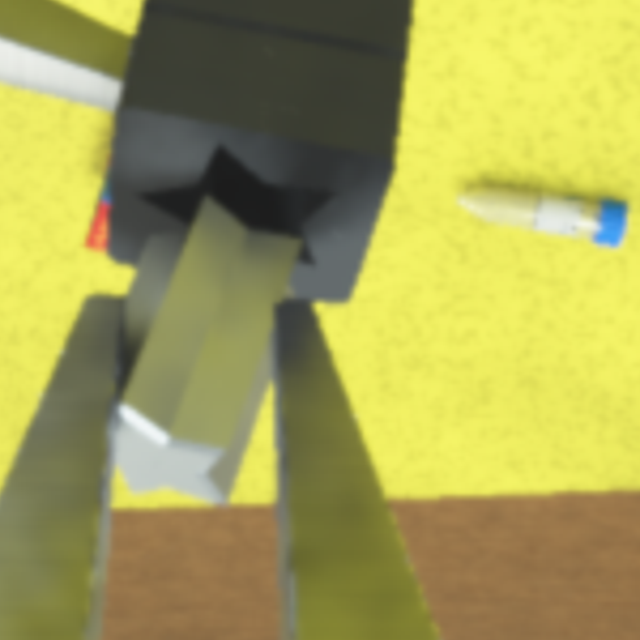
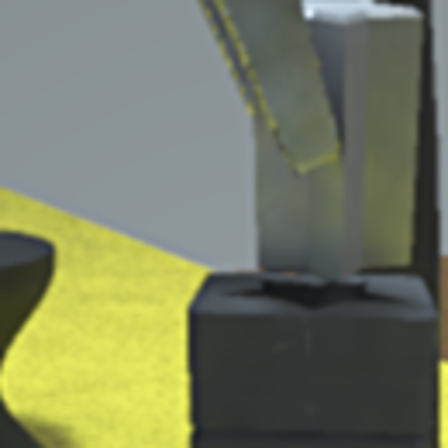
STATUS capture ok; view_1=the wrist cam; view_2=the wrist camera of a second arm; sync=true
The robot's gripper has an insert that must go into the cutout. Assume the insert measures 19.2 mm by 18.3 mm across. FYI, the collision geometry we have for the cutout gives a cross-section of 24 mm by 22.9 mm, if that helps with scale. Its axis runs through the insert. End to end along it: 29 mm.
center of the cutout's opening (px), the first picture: [241, 214]
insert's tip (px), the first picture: [234, 251]
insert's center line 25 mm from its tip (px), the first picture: [165, 429]
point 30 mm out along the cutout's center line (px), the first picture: [200, 441]
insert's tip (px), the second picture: [330, 263]
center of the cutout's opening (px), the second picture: [313, 292]
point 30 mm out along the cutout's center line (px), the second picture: [319, 33]
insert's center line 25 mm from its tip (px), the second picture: [333, 48]
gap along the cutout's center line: 3.7 mm
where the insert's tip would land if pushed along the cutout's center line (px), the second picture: [329, 293]
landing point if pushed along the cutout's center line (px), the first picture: [239, 225]
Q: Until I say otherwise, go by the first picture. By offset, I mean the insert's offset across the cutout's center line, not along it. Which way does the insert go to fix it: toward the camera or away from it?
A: Toward the camera, 2.1 mm.
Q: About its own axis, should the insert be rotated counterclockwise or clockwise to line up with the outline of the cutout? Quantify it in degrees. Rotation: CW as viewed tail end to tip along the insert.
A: clockwise, 7°
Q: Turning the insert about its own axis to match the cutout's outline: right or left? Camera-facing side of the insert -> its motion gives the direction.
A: right
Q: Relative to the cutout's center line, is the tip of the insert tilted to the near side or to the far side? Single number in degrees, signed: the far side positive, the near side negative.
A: +1
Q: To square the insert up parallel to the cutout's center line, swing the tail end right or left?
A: right
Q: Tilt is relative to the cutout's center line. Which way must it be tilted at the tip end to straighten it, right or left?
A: left
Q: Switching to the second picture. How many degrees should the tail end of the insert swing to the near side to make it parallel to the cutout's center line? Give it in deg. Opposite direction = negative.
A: -9
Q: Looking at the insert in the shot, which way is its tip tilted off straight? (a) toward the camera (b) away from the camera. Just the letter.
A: b
